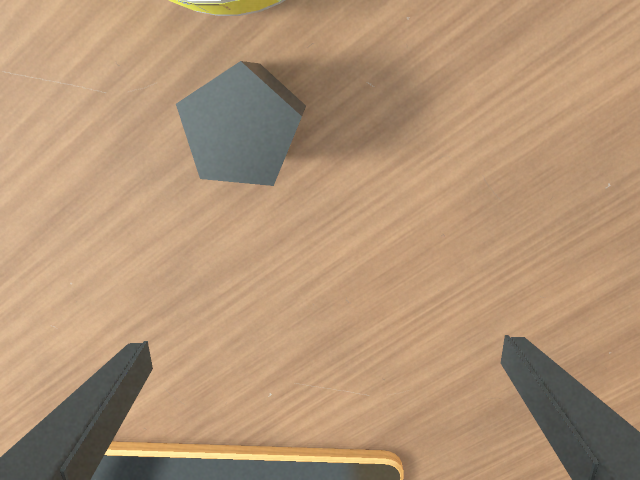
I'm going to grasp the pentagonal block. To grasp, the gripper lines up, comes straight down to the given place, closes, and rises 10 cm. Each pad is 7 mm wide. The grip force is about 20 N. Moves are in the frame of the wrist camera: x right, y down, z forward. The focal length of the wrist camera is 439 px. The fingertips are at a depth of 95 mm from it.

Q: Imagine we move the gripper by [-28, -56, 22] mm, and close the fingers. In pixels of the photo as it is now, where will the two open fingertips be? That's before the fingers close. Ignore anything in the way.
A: [78, 123] and [362, 117]

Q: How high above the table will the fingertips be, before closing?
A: 50 mm

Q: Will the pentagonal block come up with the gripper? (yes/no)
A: no
